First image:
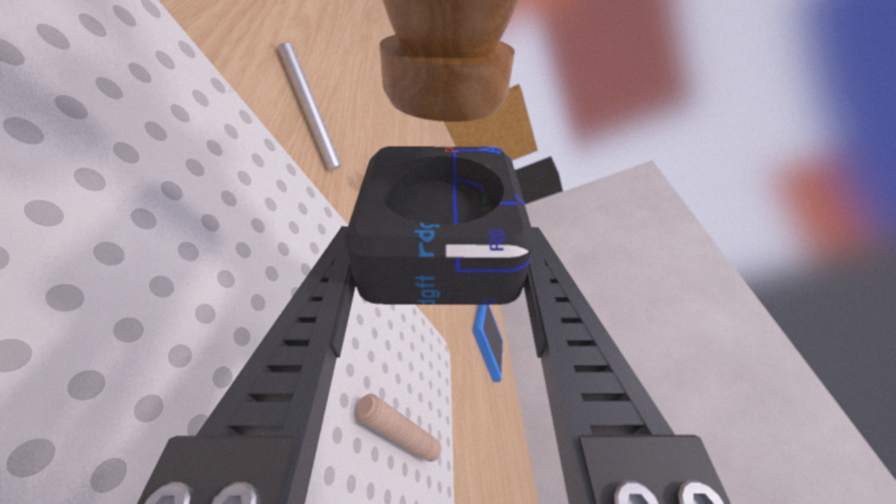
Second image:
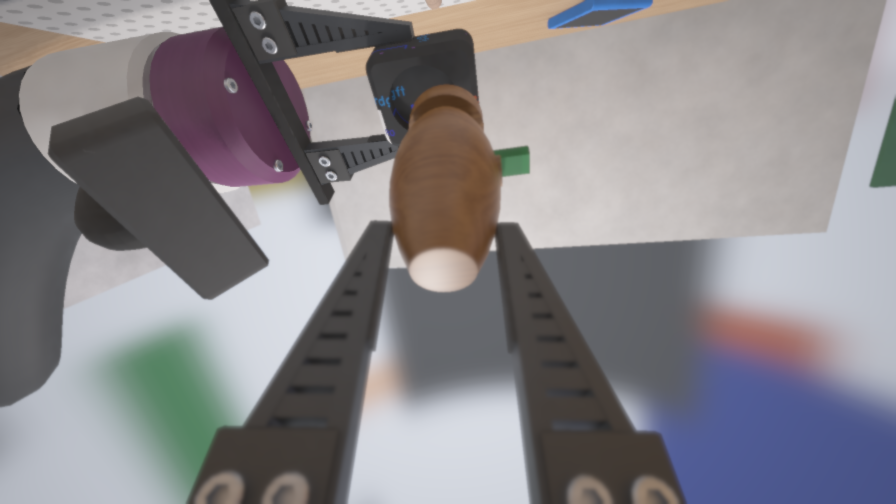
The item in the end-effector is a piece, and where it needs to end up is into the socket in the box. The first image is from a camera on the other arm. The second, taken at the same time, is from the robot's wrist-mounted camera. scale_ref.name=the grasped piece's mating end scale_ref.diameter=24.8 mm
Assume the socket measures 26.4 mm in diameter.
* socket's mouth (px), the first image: [442, 185]
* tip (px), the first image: [445, 99]
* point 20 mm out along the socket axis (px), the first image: [442, 87]
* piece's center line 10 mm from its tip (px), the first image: [447, 43]
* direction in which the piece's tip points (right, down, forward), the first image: [-0.05, 0.73, 0.68]
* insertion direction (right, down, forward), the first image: [-0.01, 0.72, 0.69]
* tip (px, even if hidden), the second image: [446, 118]
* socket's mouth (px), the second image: [423, 103]
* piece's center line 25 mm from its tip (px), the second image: [445, 158]
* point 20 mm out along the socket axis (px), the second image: [419, 127]
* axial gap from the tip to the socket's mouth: 15 mm
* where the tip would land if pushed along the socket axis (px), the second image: [447, 100]
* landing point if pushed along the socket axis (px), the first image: [444, 164]

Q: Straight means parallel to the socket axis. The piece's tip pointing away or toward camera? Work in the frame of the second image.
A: toward

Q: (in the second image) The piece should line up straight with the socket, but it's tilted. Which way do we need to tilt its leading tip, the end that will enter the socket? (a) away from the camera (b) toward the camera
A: a

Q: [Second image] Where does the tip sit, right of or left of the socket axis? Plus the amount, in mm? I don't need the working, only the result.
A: 9 mm right

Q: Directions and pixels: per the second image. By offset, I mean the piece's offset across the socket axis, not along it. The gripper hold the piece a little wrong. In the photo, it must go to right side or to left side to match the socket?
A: Left side

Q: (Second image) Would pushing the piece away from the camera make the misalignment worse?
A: No

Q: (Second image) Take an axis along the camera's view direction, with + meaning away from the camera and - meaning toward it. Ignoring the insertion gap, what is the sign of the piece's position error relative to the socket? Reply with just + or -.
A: -

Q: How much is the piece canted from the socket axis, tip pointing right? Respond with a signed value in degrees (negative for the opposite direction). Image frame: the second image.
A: -1

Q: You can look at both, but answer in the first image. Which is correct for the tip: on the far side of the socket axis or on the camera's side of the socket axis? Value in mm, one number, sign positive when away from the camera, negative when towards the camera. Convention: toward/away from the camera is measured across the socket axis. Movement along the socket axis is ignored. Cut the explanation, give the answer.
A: 9

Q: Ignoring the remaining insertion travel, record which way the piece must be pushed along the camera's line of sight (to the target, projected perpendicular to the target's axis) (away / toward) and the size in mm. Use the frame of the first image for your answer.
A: Toward, 9 mm
